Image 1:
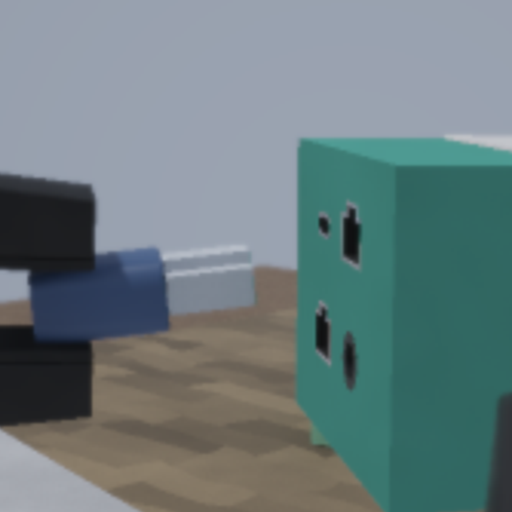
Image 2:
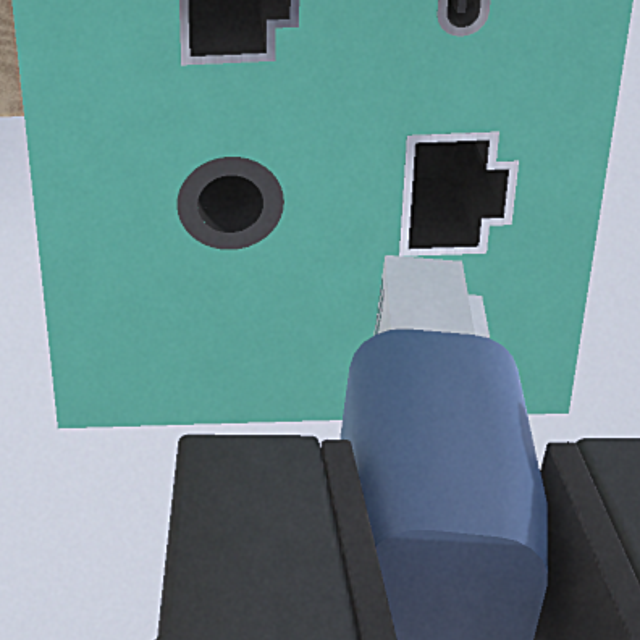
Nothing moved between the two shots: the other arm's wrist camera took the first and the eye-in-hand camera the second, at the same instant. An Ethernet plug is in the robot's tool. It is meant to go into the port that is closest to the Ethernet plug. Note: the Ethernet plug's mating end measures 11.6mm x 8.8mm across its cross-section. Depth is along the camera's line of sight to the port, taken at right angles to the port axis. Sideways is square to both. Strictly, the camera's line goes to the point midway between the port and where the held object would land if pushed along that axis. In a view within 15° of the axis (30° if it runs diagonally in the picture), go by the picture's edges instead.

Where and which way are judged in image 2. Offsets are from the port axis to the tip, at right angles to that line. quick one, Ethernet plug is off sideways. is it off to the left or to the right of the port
to the left
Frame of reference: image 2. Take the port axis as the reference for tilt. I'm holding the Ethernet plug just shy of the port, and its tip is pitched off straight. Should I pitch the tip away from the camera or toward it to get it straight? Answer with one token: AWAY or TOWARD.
TOWARD
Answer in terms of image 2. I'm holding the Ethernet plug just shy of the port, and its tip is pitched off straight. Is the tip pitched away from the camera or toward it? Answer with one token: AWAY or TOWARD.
AWAY
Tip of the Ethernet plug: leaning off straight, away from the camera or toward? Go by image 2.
Away
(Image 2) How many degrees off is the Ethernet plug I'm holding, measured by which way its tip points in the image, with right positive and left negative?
5°
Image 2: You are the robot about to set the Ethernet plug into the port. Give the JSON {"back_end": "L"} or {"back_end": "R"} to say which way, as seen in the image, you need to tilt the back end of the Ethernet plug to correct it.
{"back_end": "R"}
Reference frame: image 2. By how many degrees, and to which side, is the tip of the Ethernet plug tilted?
5° to the right
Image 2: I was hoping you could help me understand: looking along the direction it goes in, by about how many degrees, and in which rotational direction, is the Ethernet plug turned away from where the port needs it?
4° clockwise
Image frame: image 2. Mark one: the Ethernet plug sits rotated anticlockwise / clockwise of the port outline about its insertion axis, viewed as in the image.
clockwise
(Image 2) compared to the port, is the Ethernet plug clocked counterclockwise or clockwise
clockwise
